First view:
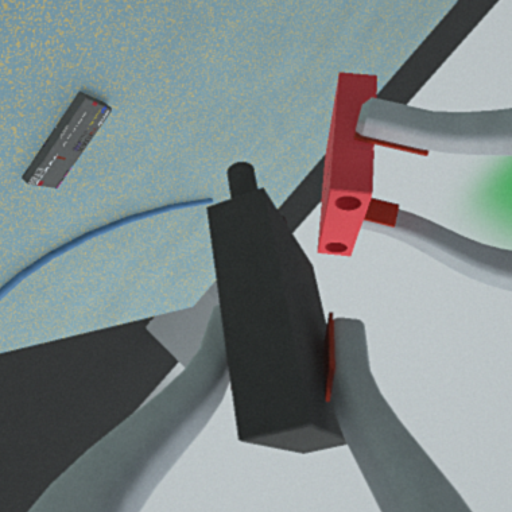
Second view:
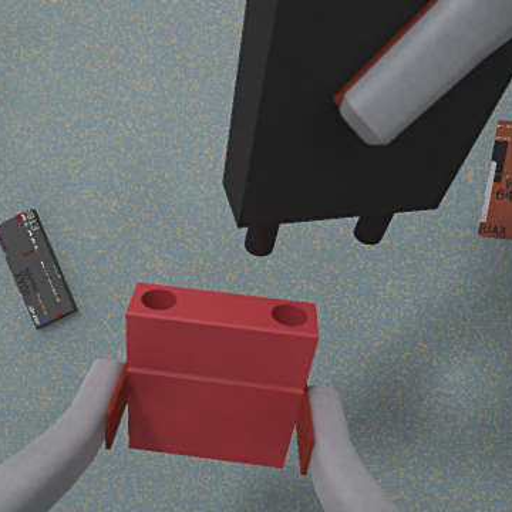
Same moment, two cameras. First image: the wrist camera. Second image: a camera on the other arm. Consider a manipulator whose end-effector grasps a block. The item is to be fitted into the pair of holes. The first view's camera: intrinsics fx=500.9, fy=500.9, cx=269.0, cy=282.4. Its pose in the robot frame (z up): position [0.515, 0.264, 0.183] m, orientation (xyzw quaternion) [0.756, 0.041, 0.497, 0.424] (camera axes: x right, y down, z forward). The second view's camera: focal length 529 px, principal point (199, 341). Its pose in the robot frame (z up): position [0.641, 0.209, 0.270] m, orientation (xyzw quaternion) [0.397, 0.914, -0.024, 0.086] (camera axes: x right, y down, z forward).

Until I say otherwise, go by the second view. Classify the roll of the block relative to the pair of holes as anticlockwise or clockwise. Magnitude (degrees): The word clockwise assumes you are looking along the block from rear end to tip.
19 deg anticlockwise
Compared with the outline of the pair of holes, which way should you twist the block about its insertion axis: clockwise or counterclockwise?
Twist it clockwise.
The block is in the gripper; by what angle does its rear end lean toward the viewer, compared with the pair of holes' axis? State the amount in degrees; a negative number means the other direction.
+16
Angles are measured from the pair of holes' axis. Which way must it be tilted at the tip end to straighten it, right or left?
right
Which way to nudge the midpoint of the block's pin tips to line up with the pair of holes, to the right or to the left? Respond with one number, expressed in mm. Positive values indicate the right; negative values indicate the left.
-16
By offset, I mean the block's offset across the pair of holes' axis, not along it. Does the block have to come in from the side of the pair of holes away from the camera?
Yes
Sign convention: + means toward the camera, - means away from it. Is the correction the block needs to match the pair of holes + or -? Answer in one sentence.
The correction is +.
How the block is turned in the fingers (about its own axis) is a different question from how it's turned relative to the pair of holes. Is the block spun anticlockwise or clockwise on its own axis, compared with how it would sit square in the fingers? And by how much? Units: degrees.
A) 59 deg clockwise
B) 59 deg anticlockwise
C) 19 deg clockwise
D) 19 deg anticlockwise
D
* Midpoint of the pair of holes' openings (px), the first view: (341, 227)
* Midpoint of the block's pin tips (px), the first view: (258, 196)
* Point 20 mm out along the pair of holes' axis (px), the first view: (337, 289)
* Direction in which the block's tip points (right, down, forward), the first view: [-0.17, -0.89, 0.42]
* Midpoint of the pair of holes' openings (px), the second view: (223, 307)
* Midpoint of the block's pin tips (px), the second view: (313, 241)
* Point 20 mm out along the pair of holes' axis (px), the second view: (235, 215)
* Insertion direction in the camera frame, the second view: [-0.07, 0.77, 0.64]
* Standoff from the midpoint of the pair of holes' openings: 4 mm
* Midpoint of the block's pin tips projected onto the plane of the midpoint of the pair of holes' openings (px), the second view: (310, 257)
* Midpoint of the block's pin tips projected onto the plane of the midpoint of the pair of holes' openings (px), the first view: (260, 183)
